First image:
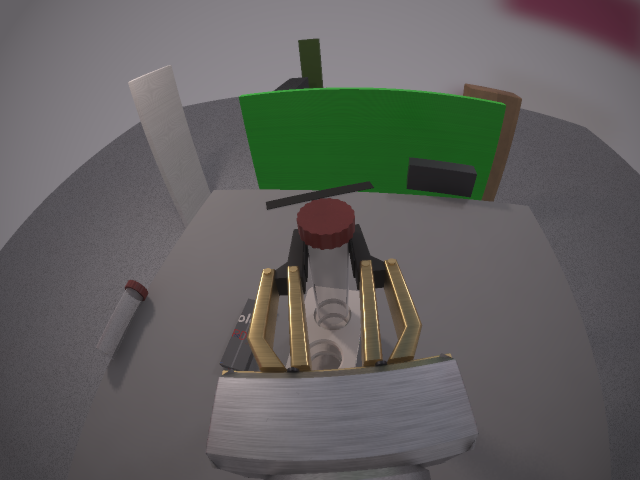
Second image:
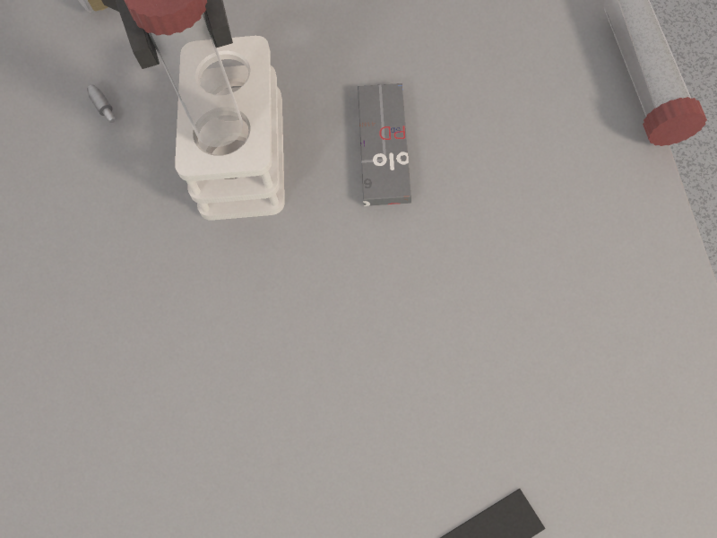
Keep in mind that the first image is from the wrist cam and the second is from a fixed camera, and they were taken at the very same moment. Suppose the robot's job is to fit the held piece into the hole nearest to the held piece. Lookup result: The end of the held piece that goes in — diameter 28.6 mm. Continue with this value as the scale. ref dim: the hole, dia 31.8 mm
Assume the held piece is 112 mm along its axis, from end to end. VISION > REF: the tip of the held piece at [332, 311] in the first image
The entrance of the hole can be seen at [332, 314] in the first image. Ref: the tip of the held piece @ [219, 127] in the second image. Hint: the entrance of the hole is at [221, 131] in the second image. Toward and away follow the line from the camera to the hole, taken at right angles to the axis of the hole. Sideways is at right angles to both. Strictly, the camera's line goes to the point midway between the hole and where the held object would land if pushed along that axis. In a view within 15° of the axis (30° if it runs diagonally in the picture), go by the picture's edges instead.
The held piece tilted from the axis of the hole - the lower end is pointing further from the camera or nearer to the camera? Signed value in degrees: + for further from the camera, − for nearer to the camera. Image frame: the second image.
0
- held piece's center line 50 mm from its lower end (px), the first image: [330, 277]
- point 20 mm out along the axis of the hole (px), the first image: [331, 302]
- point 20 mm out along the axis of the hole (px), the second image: [213, 111]
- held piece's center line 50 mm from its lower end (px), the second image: [197, 73]
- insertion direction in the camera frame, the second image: [0.06, 0.41, 0.91]
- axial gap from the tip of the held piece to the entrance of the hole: 4.2 mm
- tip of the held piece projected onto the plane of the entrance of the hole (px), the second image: [221, 131]
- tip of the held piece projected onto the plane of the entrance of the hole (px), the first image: [332, 313]
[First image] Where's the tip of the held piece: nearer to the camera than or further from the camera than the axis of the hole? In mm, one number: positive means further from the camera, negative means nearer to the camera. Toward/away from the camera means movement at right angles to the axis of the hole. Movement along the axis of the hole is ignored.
0.5
